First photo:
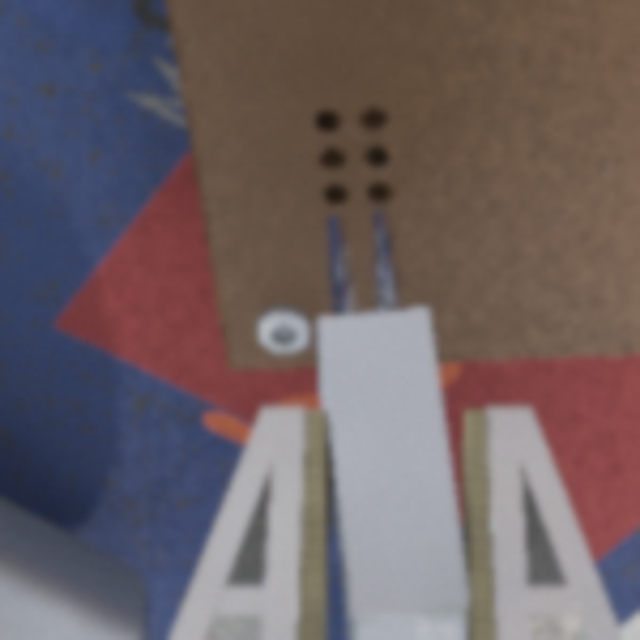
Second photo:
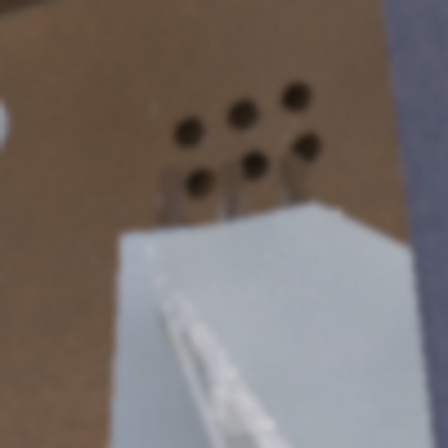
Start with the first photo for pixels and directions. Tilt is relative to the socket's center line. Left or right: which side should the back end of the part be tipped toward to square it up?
Left

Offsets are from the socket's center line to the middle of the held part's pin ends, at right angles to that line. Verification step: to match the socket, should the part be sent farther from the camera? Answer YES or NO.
NO

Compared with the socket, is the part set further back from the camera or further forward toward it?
Further back

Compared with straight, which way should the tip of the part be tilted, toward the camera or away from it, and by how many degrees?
Away from the camera, 20°

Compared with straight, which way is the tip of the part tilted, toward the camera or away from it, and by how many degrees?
Toward the camera, 20°

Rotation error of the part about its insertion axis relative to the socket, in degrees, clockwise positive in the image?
+3

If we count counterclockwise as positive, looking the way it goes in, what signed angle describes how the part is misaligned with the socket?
-3°
